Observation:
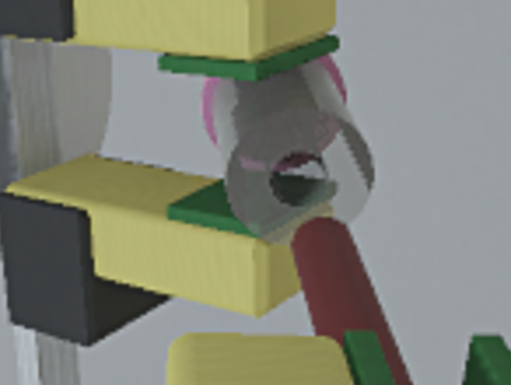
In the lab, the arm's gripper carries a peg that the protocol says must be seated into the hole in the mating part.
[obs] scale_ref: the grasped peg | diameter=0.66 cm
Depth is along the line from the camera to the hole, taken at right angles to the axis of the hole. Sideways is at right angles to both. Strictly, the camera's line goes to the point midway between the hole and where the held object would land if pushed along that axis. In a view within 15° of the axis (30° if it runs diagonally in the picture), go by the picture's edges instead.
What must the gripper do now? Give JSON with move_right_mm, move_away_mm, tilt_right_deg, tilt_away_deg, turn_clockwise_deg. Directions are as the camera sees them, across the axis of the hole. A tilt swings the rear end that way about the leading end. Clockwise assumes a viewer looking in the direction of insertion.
{"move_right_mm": 0.0, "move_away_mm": 0.0, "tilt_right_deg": 0, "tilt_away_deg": 0, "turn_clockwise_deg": 0}
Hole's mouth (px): (299, 179)
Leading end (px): (321, 244)
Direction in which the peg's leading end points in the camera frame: [0.02, -0.43, 0.90]
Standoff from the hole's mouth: 18.7 mm
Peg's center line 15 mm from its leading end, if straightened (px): (345, 311)
